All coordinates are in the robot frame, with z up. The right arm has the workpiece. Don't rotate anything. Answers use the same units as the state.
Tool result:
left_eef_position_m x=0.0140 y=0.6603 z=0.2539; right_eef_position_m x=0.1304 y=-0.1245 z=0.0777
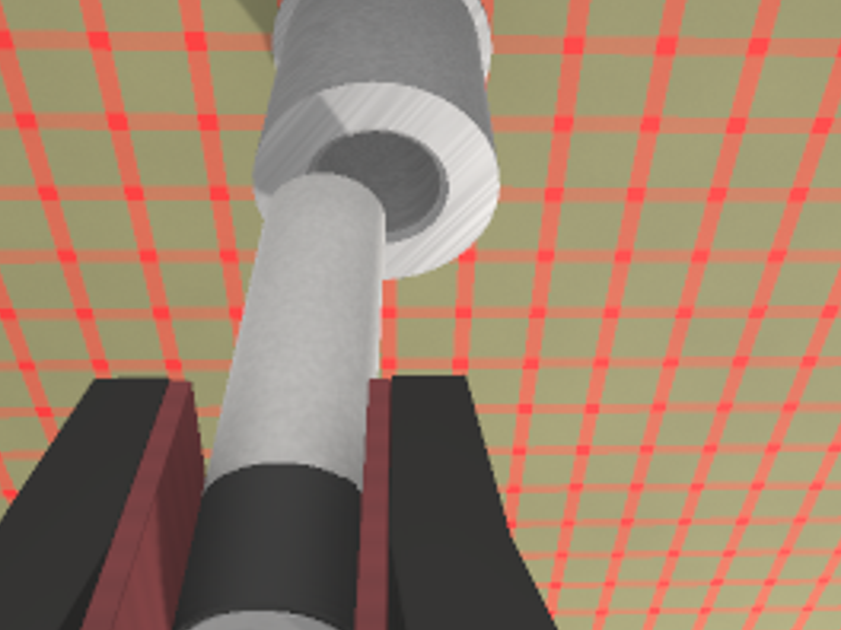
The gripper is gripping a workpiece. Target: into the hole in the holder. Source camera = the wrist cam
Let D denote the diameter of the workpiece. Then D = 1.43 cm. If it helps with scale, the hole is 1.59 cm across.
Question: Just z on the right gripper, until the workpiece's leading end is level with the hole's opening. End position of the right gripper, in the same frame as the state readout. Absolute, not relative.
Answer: x=0.1304 y=-0.1245 z=0.0733
